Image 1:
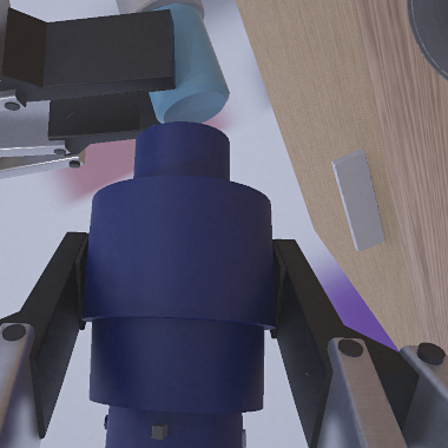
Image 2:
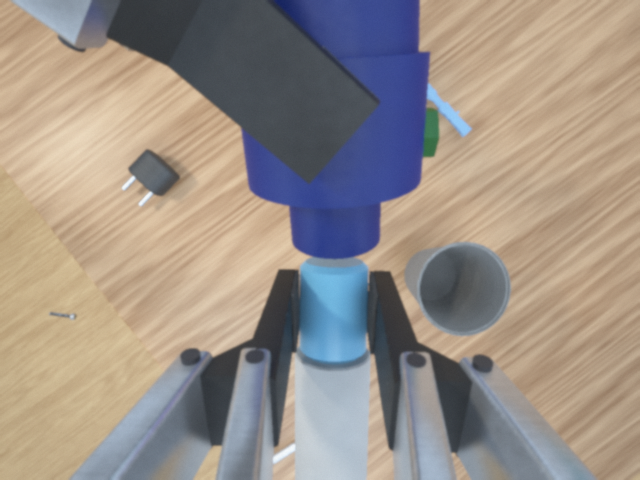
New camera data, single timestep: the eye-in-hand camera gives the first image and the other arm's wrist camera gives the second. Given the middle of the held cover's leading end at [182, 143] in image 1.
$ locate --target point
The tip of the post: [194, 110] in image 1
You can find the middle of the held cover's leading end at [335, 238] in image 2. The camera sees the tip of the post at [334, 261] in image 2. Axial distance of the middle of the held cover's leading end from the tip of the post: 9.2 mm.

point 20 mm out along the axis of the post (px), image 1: [213, 166]
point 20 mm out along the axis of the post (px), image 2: [335, 204]
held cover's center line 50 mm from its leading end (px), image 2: [330, 76]
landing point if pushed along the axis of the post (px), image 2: [335, 265]
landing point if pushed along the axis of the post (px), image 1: [174, 118]
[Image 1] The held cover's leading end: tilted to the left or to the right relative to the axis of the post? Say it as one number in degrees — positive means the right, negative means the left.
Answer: 17
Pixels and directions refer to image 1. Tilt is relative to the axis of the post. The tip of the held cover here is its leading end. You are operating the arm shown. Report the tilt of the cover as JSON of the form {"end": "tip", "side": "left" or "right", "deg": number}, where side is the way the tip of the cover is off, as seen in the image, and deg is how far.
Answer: {"end": "tip", "side": "right", "deg": 17}
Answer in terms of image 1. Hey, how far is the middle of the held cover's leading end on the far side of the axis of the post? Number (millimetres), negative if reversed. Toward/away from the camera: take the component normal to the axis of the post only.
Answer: 0.2
